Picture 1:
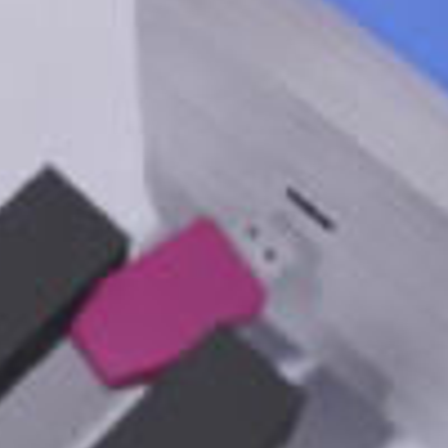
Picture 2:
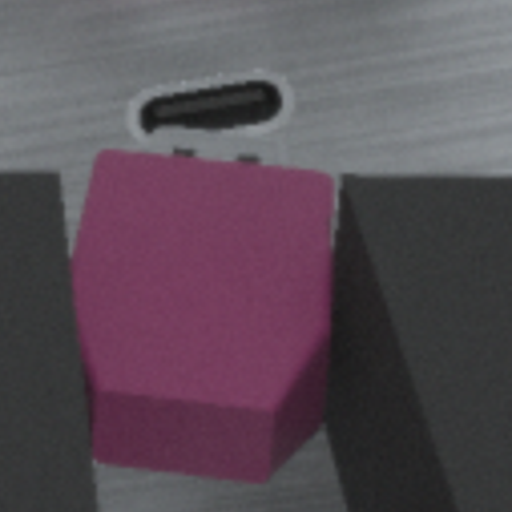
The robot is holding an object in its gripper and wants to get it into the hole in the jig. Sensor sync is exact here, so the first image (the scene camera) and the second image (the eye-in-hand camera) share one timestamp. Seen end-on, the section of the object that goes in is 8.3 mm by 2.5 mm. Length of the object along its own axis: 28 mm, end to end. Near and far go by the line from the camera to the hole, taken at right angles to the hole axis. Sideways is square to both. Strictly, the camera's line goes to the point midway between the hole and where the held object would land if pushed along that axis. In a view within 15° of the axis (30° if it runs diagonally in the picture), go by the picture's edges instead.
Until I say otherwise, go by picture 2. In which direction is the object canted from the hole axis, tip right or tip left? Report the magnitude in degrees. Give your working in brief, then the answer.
Tip at (218, 148)
20 mm back along its center line: (194, 337)
If it were straight, that would be at (246, 346)
The difference has a component of 50.2 px left
At about 20.0 px/mm, that's 50.2 / 20.0 = 2.5 mm
Its back end leans asin(2.5 / 20) = 7° that way, so its tip points right
Answer: right, 7°
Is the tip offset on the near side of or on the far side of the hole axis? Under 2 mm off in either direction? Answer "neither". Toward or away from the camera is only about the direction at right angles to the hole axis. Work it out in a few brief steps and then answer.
Picture 2: tip at (218, 148), hole at (210, 109)
Picture 1: tip at (281, 234), hole at (309, 209)
Let g be the gap along the axis, d the offset away from picture 2's camera, and s the offset to the right in picture 2
s ≈ 0.2 mm
In picture 2 it looks 2.3 mm out along the axis: 0.48 g + 0.88 d = 2.3
In picture 1 it looks 4.6 mm out along the axis: 0.91 g + 0.37 d - 0.16 s = 4.6
Solving: g = 5.2 mm, d = -0.2 mm
Answer: neither
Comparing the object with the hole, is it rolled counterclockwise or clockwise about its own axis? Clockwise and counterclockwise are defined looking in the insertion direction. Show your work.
Across its tip, its midline runs from (148, 141) to (288, 155)
Matched to the hole, that would run from (149, 155) to (288, 141)
So it's rolled about 13° clockwise
Answer: clockwise
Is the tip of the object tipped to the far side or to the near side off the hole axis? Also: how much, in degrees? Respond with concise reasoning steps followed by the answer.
Tip at (218, 148)
20 mm back along its center line: (194, 337)
If it were straight, that would be at (246, 346)
The difference has a component of 12.8 px to the near side
At about 16.74 px/mm, that's 12.8 / 16.74 = 0.8 mm
Its back end leans asin(0.8 / 20) = 2° that way, so its tip points to the far side
Answer: far side, 2°
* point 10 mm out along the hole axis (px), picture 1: (251, 259)
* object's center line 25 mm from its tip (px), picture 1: (113, 343)
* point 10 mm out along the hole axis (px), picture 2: (222, 194)
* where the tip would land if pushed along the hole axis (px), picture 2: (212, 106)
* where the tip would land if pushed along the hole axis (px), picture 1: (310, 208)
